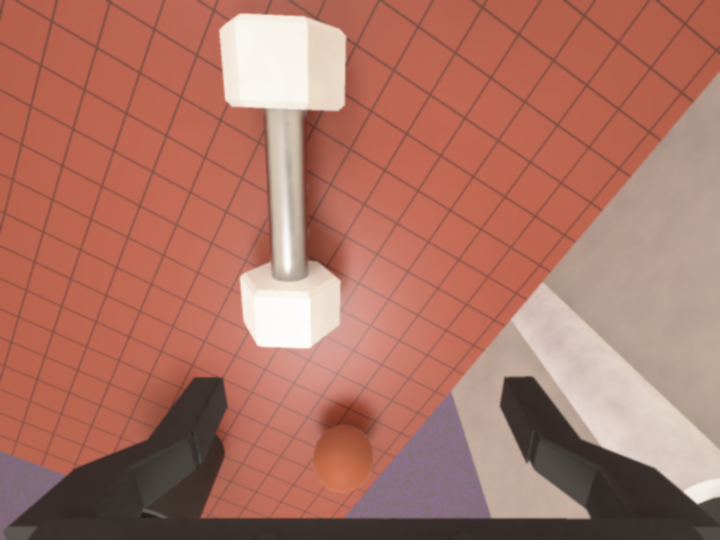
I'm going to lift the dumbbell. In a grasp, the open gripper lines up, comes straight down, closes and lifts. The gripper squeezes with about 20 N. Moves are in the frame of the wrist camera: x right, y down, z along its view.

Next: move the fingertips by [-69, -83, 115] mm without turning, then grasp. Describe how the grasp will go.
It's held firmly, and lifts cleanly.

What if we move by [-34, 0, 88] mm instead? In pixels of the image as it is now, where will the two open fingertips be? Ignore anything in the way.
[219, 340] and [379, 340]

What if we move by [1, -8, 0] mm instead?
[227, 366] and [504, 366]
